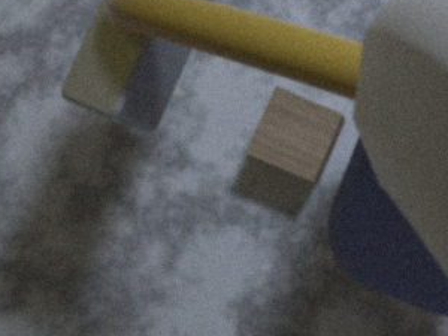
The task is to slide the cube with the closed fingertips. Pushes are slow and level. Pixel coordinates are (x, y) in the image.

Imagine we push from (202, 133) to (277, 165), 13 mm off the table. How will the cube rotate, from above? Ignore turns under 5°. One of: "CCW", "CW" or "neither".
CCW

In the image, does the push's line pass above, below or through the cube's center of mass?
Below it

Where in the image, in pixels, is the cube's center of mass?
(297, 136)

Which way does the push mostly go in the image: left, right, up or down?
right
